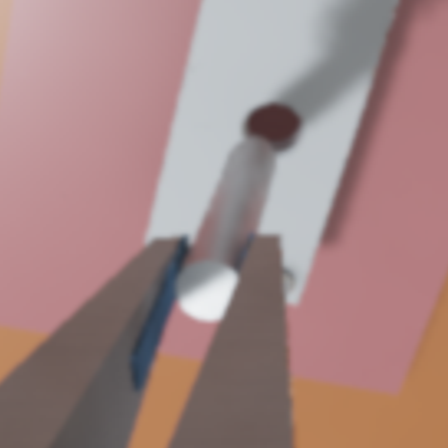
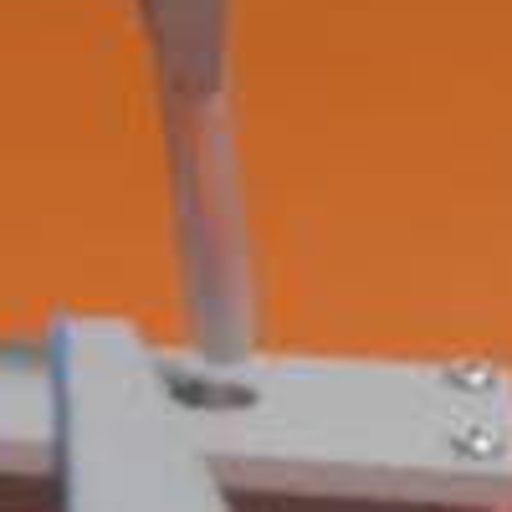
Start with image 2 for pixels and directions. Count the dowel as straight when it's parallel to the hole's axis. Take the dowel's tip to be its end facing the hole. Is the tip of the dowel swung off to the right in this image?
Yes.
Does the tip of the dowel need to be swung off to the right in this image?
No.
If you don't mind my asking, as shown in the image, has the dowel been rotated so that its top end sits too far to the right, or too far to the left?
Its top end sits 8° too far to the left.
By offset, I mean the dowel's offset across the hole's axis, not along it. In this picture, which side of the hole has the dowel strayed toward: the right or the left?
It has strayed toward the right.
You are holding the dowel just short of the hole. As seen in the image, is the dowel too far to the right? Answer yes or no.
Yes
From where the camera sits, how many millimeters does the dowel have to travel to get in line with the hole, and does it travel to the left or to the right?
1 mm, to the left
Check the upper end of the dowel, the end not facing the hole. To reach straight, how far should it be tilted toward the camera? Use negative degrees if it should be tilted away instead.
-7°
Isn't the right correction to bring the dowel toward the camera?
No
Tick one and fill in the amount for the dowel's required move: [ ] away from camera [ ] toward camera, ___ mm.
Away from camera, 3 mm
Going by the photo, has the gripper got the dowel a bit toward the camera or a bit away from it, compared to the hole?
A bit toward the camera, 3 mm.
